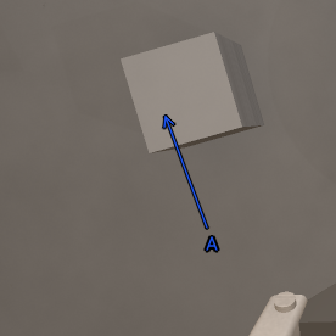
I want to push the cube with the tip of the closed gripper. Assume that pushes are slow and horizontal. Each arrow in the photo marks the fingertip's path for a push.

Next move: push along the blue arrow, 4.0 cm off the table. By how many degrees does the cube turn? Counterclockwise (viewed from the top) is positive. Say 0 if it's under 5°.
-26
